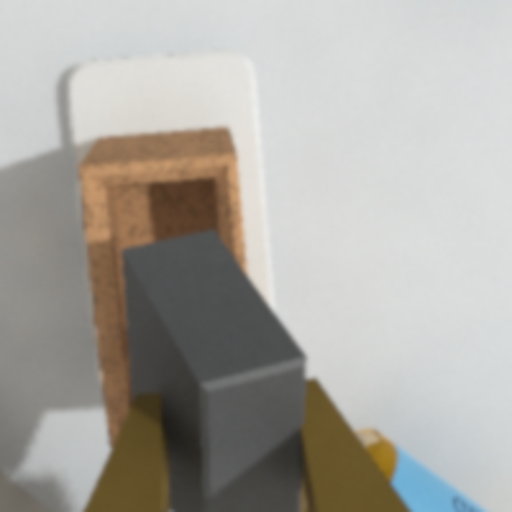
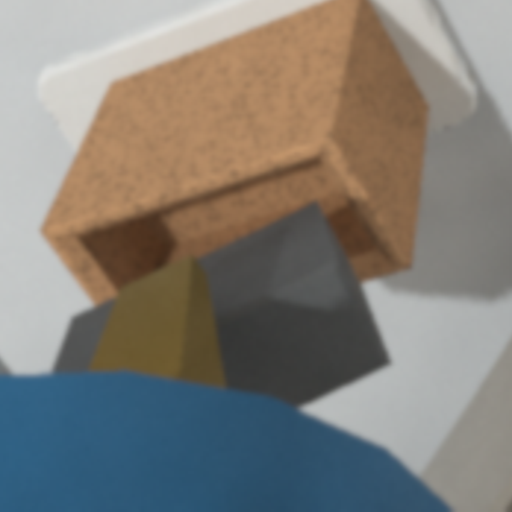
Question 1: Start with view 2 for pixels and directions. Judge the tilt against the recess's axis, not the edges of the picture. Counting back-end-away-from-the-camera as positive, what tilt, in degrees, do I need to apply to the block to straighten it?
28 degrees
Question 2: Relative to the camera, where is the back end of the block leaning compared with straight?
Toward the camera
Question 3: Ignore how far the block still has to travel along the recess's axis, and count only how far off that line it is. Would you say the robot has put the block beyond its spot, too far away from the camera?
No
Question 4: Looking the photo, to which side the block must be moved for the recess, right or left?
Left
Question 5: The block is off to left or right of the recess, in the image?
Right
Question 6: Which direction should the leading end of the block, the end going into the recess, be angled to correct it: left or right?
right
